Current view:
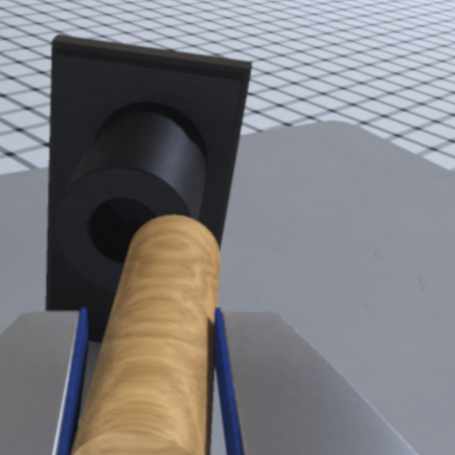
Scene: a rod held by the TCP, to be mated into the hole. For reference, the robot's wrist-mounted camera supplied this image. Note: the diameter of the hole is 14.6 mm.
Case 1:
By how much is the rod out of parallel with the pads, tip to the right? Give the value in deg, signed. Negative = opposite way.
5.6
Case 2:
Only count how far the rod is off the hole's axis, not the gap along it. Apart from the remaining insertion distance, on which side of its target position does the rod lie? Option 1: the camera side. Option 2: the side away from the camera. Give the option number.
1
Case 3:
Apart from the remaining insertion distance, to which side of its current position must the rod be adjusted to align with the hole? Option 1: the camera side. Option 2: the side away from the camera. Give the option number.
2
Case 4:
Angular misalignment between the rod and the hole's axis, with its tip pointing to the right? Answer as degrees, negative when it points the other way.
-1.0
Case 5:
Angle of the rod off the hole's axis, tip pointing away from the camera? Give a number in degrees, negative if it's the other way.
3.4
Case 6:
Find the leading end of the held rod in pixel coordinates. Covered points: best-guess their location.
(175, 252)
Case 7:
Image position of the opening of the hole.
(123, 233)
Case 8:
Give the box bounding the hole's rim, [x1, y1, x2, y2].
[88, 200, 159, 265]
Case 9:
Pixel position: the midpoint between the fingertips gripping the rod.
(150, 328)
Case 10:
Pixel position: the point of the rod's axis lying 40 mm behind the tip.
(148, 412)
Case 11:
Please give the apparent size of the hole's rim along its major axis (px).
71 px
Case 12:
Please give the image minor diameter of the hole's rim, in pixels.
63 px
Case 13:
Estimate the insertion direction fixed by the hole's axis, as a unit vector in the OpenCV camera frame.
[0.13, -0.58, 0.80]
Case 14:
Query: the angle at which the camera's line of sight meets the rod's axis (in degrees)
25.4 deg
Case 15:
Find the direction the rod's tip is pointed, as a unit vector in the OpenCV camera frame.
[0.10, -0.54, 0.84]
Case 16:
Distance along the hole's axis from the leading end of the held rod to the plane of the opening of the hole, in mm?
38 mm
